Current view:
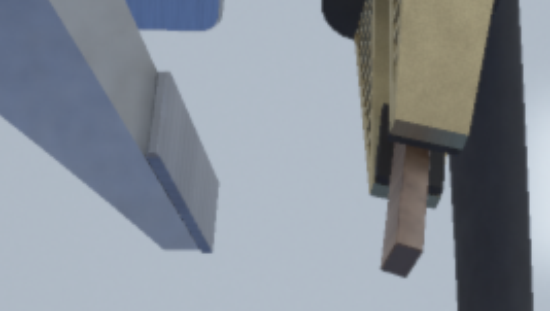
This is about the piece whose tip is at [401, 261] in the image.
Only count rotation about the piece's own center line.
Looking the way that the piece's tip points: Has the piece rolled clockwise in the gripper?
no

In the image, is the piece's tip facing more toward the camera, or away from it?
toward

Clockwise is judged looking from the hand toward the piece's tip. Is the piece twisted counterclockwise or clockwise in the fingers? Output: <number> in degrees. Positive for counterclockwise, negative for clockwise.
7
